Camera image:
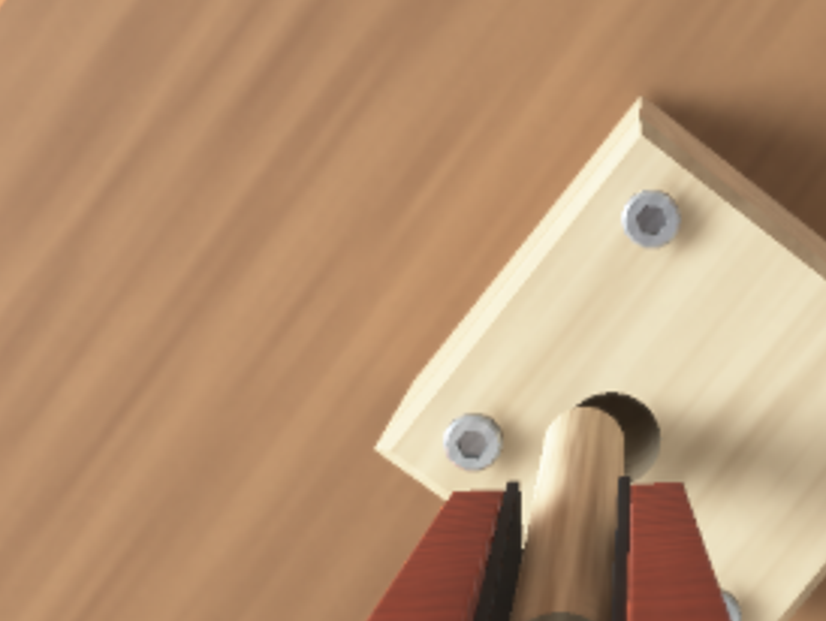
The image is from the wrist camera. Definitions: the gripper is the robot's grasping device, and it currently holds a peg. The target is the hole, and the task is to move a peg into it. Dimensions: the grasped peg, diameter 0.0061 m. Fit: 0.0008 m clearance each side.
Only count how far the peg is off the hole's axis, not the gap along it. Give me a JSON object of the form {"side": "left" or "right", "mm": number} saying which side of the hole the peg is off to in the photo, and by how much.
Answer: {"side": "left", "mm": 2.0}
